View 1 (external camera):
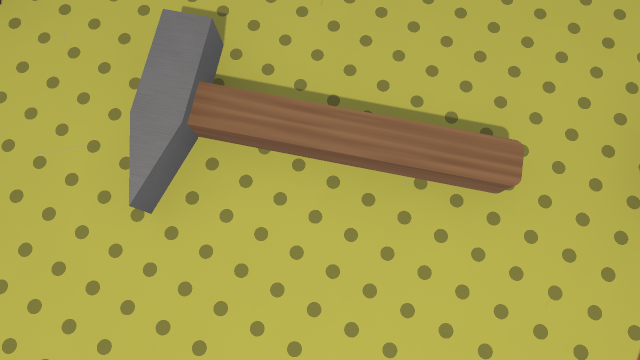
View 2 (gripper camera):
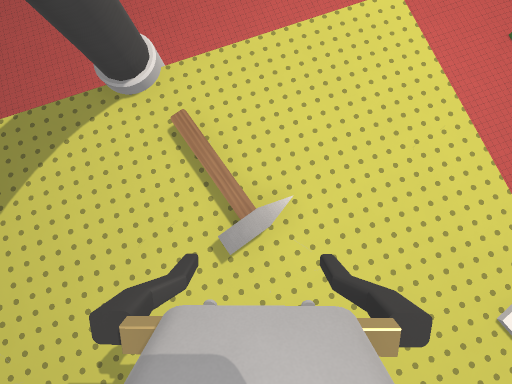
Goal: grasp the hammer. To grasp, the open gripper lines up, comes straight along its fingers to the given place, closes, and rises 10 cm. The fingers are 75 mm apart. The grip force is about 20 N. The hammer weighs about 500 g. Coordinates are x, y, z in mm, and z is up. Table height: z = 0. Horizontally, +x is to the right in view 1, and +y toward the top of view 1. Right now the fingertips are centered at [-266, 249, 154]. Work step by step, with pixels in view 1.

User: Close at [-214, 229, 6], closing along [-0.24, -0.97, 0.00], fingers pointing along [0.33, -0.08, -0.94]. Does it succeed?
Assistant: Open fingertips: [214, 181] and [254, 55]
Their height above the table: 6 mm
Way in: clear.
The fingers overlap it by 16 mm from their tips.
Width at the pads: 24 mm
Once gripped, the pads press on it head-on.
Weight: about 500 g
Center of mass: [191, 100]
The pads can hold that.
Answer: Yes
